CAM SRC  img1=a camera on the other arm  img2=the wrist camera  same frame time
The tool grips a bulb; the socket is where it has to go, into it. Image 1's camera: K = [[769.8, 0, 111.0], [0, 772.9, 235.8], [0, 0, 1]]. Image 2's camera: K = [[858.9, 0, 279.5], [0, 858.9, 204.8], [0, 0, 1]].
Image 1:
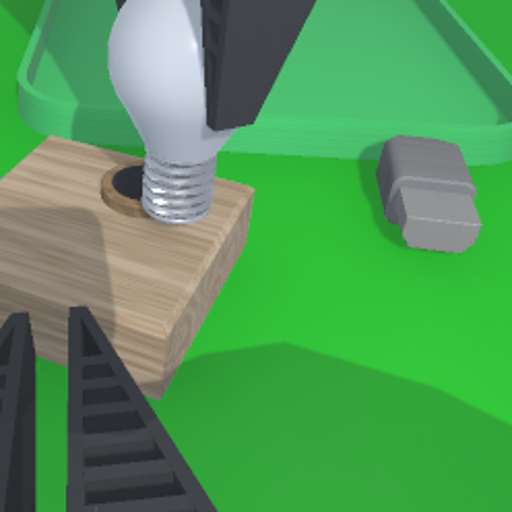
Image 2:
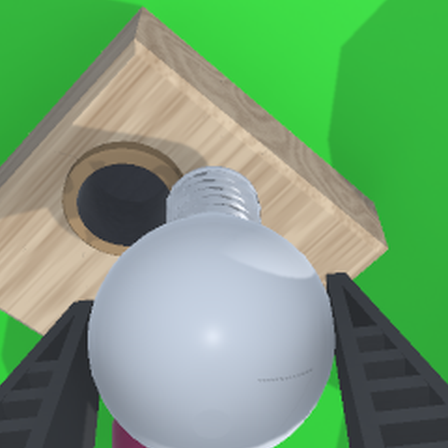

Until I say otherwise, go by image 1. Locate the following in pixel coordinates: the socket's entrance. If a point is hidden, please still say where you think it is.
(145, 182)
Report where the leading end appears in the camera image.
(176, 205)
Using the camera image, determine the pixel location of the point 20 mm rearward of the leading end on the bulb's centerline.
(185, 113)
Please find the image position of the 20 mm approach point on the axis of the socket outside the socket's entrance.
(151, 95)
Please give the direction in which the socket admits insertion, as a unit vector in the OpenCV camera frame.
[-0.03, 0.81, 0.58]
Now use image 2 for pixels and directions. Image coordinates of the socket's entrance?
(125, 205)
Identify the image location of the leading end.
(213, 204)
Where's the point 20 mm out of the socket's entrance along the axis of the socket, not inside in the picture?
(111, 282)
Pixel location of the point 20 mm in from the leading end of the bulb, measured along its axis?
(213, 282)
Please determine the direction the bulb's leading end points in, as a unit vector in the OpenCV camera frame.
[-0.06, -0.50, 0.86]
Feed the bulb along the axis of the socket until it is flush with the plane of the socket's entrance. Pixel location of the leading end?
(214, 196)
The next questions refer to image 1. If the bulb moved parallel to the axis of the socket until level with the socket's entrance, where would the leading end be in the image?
(175, 216)
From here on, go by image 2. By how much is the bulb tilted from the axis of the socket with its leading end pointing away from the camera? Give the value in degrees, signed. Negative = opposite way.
0
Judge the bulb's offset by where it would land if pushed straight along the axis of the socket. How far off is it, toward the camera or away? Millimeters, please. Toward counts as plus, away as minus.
+3 mm
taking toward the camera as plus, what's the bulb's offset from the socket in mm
+3 mm
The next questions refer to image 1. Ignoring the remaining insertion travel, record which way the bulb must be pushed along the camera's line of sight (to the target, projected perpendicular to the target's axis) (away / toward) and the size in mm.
Away, 12 mm
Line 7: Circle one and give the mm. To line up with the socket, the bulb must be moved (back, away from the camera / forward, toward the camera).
Back, away from the camera, 12 mm
